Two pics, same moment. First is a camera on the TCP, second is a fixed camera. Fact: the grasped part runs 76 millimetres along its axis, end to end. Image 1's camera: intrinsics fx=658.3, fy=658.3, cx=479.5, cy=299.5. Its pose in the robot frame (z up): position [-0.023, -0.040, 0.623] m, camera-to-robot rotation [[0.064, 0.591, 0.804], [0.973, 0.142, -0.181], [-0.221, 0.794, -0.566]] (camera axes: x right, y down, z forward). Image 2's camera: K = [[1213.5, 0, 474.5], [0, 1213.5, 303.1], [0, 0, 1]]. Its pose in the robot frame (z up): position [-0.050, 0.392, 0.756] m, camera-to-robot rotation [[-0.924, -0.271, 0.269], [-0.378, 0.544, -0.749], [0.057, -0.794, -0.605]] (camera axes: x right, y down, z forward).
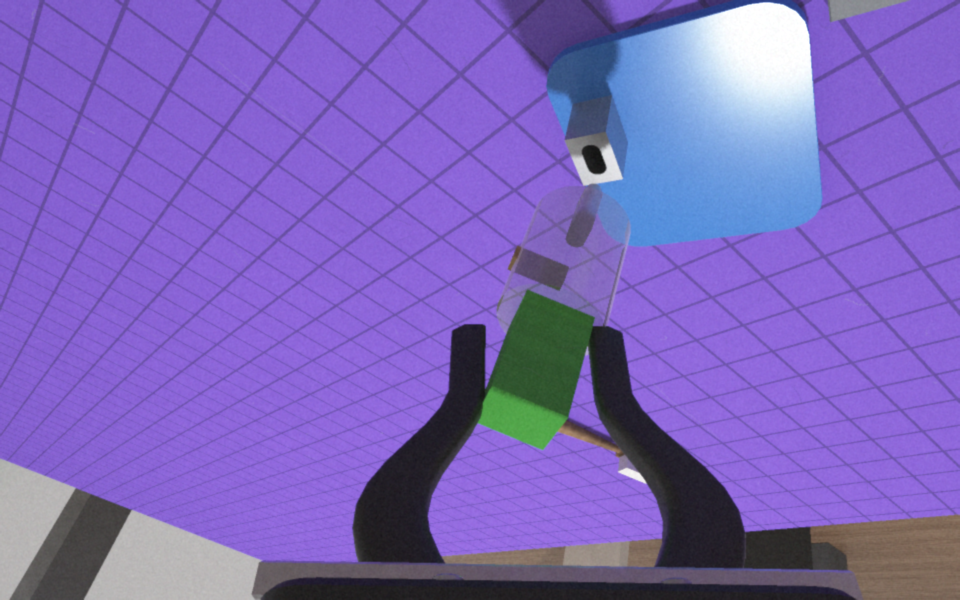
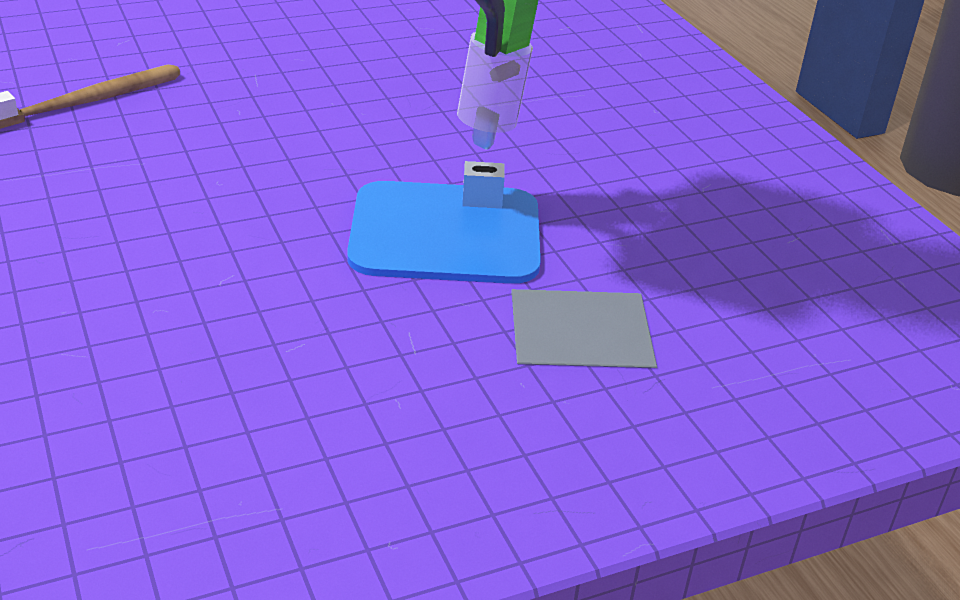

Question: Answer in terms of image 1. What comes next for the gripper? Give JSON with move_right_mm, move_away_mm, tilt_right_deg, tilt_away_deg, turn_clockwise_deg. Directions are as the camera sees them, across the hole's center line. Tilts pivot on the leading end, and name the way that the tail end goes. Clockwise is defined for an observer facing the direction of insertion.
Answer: {"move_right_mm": -0.9, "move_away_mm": -1.7, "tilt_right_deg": 5, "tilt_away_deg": 5, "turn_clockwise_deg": -38}
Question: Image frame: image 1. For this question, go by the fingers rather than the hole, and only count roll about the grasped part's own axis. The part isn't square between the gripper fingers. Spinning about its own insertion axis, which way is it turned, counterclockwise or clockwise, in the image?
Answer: clockwise
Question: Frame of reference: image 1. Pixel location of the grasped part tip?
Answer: (591, 194)
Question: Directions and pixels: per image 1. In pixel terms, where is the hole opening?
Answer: (594, 160)
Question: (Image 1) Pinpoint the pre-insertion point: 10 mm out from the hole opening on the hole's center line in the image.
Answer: (589, 184)
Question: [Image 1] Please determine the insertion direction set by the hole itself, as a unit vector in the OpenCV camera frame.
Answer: [0.22, -0.79, 0.57]
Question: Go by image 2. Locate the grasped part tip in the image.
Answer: (481, 145)
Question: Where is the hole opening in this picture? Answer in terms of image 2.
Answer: (484, 169)
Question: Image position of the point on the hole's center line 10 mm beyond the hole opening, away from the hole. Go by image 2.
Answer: (485, 149)
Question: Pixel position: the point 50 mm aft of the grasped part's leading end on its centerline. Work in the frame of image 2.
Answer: (502, 39)
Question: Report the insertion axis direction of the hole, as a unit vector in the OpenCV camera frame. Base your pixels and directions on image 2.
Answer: [-0.06, 0.79, 0.61]
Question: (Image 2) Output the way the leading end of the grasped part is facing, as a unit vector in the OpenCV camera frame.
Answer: [-0.17, 0.81, 0.56]
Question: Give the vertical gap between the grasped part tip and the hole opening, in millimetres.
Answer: 12 mm
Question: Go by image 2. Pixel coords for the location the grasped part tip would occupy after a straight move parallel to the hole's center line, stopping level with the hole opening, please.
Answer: (480, 169)
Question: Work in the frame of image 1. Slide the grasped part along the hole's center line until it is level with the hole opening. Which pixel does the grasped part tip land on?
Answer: (596, 165)
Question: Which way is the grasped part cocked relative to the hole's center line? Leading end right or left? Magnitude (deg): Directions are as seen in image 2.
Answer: Left, 6°
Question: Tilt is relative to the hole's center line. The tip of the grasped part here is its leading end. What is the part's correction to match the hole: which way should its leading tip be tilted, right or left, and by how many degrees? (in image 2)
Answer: Right, 6 degrees
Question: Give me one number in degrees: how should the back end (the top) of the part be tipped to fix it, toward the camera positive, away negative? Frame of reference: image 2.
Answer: +3°
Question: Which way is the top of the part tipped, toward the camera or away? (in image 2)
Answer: away
